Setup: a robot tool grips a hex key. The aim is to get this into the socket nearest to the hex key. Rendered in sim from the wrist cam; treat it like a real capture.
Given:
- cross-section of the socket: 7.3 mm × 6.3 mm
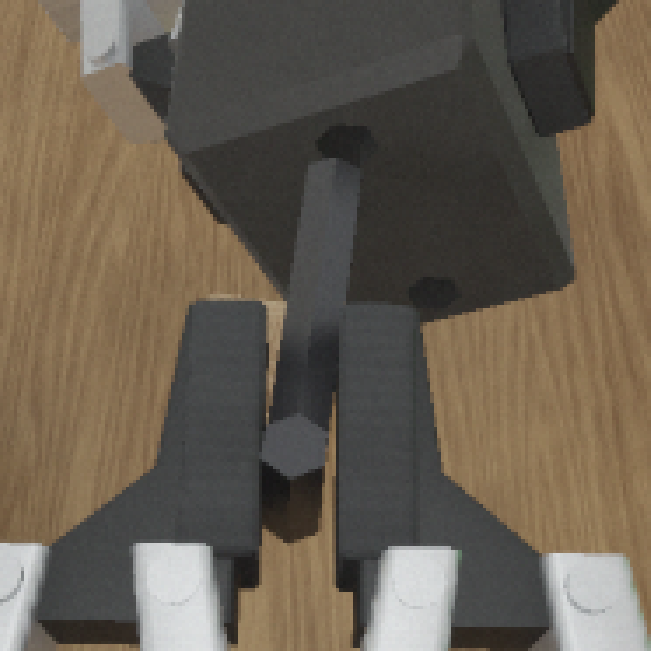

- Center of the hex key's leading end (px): (335, 173)
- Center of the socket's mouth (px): (347, 146)
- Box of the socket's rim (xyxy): [316, 124, 378, 167]
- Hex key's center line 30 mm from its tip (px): (300, 416)
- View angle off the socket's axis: 44 degrees
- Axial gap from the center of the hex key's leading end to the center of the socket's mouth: 5.1 mm
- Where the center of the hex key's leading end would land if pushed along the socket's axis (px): (335, 140)
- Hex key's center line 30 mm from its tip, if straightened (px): (330, 403)
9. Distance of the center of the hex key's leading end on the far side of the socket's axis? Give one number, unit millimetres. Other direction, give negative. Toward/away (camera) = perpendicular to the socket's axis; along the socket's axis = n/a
-0.8
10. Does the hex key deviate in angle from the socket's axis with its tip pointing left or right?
Right
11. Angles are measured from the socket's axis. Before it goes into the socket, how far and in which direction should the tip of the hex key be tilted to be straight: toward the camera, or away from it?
5° away from the camera
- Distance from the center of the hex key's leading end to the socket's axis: 1.5 mm
